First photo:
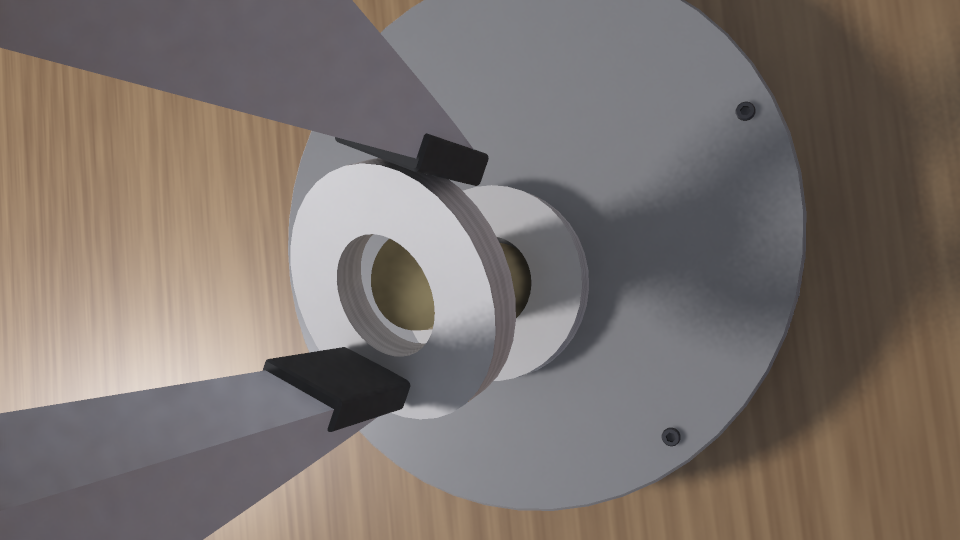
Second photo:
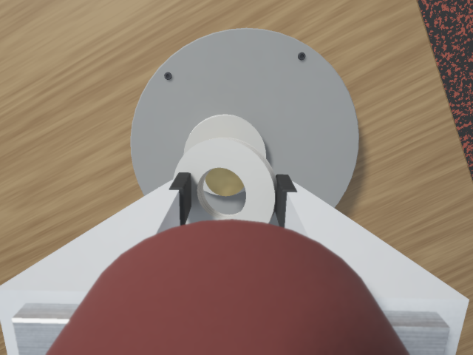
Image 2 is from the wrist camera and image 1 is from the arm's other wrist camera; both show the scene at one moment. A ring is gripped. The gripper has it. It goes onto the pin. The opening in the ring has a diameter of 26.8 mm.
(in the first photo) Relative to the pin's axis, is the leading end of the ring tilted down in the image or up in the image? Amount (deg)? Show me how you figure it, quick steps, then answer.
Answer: Leading end at (407, 285)
10 mm back along its center line: (375, 300)
If it were straight, that would be at (382, 284)
The difference has a component of 16.4 px down in the image
At about 4.92 px/mm, that's 16.4 / 4.92 = 3.3 mm
Its rear end leans asin(3.3 / 10) = 19° that way, so its leading end points up in the image
Answer: 19° up
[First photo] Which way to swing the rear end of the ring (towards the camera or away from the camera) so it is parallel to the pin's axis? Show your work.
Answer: Leading end at (407, 285)
10 mm back along its center line: (375, 300)
If it were straight, that would be at (382, 284)
The difference has a component of 8.6 px away from the camera
At about 4.24 px/mm, that's 8.6 / 4.24 = 2.0 mm
Its rear end leans asin(2.0 / 10) = 12° that way, so its leading end points towards the camera
Answer: Towards
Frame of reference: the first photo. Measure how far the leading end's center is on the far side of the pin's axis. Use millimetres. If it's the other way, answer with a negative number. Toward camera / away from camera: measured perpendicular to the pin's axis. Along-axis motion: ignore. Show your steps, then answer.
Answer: The first photo: leading end at (407, 285), pin at (414, 279)
The second photo: leading end at (226, 190), pin at (226, 176)
Let g be the gap along the axis, d the offset away from the first photo's camera, and s the offset downward in the first photo
s ≈ 1.4 mm
In the first photo it looks 1.6 mm out along the axis: 0.48 g + 0.88 d - 0.01 s = 1.6
In the second photo it looks 7.4 mm out along the axis: 0.3 g - 0.92 d + 0.26 s = 7.4
Solving: g = 10.9 mm, d = -4.1 mm
Answer: -4.1
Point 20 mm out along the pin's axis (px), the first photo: (368, 277)
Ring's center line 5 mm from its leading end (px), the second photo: (222, 192)
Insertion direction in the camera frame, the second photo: [-0.03, -0.30, 0.95]
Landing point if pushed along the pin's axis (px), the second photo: (226, 183)
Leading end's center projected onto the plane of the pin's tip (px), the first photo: (430, 286)
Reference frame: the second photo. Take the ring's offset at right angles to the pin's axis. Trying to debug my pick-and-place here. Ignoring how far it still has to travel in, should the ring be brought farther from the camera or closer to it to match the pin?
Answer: Closer
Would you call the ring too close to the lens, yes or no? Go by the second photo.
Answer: No
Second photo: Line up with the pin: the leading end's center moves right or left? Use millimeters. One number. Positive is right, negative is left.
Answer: 0.2
